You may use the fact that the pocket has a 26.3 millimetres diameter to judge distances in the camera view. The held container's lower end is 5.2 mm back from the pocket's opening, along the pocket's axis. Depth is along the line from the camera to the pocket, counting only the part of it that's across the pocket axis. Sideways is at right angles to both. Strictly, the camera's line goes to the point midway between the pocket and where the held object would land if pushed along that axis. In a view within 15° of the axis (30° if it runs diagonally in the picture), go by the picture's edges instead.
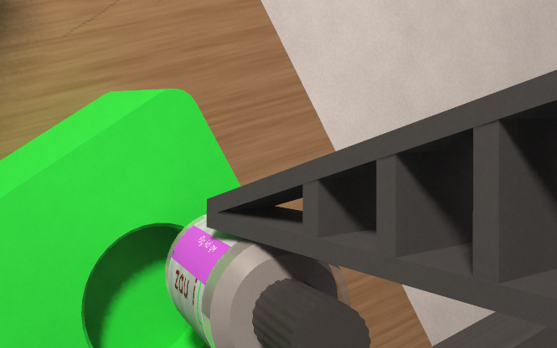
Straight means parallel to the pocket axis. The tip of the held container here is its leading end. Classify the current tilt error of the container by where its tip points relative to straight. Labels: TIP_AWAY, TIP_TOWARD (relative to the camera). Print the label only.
TIP_AWAY
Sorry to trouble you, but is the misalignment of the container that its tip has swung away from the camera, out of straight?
Yes
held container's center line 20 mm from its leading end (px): [262, 298]
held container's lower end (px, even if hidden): [219, 268]
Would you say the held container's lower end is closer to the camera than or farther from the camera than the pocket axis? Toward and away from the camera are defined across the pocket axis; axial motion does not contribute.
farther
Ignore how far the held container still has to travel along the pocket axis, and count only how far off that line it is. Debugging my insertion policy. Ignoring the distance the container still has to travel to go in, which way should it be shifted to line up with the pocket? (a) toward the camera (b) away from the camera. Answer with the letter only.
a
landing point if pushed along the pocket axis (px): [205, 261]
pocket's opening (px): [157, 302]
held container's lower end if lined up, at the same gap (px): [170, 310]
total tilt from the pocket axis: 11.7°
